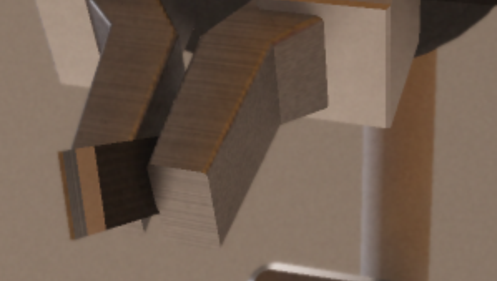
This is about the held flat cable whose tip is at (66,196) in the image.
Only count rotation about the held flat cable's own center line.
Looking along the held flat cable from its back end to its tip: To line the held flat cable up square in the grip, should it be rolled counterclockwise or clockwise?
Counterclockwise
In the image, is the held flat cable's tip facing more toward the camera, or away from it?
Toward
